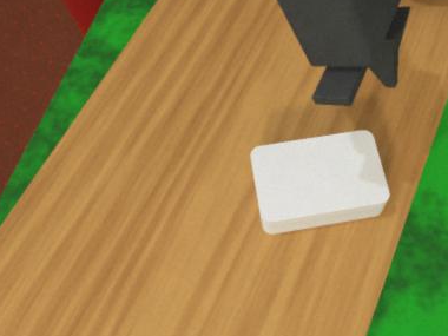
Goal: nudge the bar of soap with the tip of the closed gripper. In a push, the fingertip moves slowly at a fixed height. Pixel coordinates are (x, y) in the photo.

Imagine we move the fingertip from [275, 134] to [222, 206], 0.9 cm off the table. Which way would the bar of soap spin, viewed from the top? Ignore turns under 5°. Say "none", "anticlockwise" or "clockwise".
anticlockwise
